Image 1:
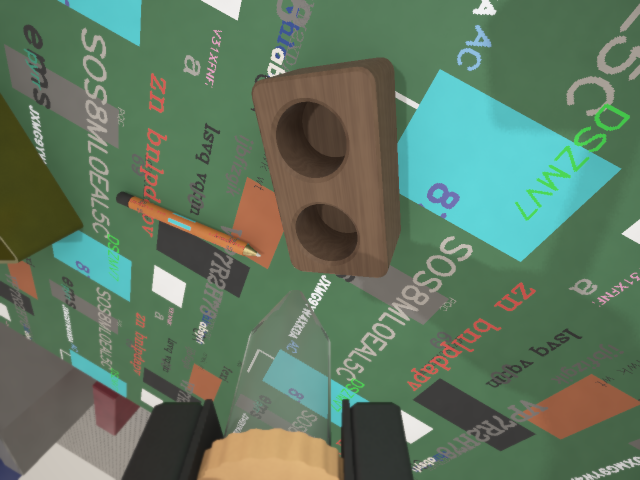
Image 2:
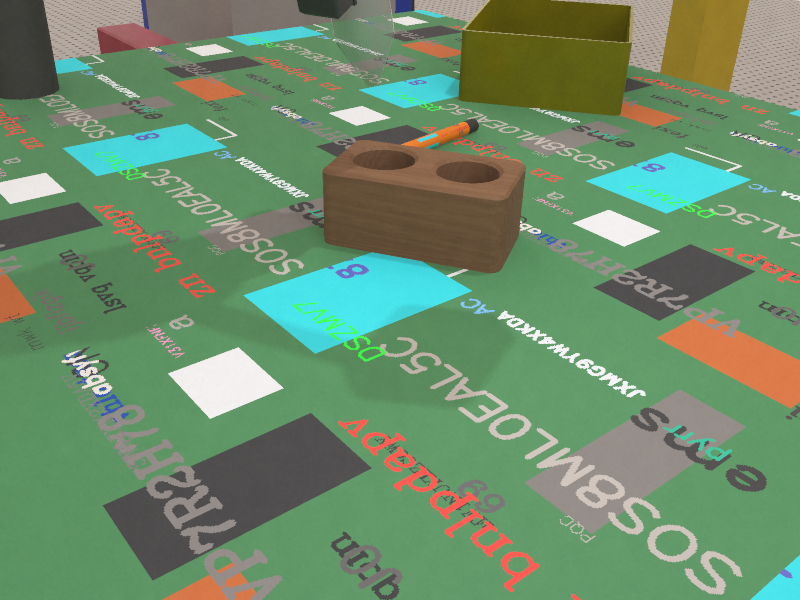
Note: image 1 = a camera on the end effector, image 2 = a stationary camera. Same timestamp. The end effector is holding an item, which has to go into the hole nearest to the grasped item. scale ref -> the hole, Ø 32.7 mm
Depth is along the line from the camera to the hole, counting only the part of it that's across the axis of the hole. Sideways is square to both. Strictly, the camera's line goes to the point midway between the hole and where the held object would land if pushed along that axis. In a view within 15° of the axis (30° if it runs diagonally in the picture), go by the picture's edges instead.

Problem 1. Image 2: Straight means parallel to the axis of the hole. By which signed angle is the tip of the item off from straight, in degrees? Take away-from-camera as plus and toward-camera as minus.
+17.1°

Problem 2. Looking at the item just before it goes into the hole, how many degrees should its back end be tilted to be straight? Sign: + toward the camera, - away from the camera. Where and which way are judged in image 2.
-17.1°

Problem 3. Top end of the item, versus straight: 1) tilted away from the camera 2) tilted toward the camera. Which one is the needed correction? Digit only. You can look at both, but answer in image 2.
1

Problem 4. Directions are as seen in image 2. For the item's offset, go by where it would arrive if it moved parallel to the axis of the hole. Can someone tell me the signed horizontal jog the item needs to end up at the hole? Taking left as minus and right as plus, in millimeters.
+6.3 mm

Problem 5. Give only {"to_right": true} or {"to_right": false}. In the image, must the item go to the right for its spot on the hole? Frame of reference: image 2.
{"to_right": true}

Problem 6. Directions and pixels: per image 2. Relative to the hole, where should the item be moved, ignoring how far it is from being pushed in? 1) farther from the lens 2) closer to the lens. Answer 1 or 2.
2

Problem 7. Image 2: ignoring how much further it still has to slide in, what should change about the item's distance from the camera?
make it closer

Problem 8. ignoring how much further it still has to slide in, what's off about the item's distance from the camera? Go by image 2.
it's too far

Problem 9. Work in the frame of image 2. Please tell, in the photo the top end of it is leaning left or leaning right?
left

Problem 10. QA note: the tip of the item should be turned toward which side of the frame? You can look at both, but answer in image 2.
Left
